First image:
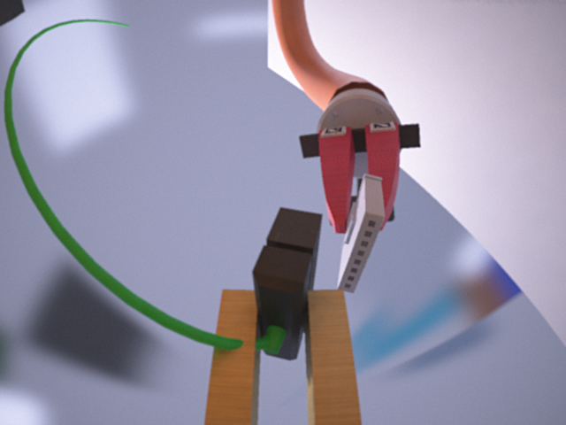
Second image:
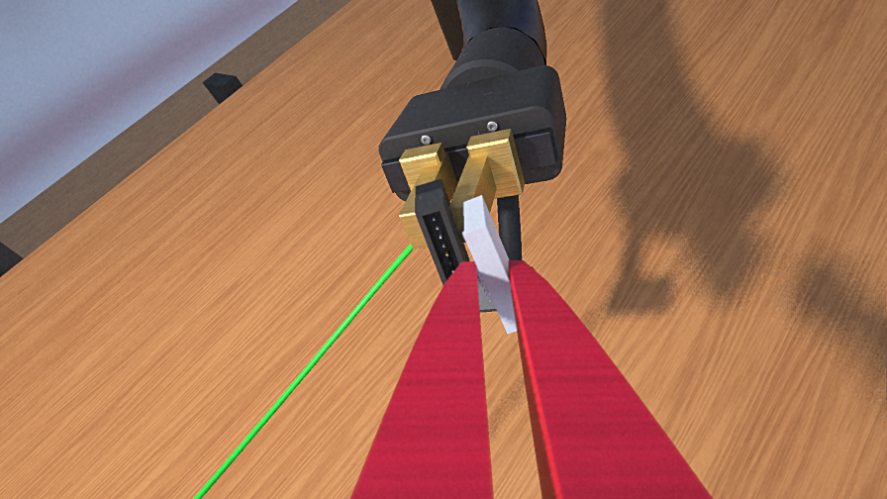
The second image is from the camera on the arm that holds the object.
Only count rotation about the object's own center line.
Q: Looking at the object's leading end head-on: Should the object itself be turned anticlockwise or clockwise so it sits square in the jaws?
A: Anticlockwise
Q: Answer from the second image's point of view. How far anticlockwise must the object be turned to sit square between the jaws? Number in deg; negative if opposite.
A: -21
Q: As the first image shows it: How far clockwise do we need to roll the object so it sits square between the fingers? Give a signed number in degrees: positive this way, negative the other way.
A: -21
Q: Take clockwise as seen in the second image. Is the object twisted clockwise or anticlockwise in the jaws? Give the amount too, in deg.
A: Anticlockwise, 21°
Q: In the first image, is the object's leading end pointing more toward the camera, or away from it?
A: Toward
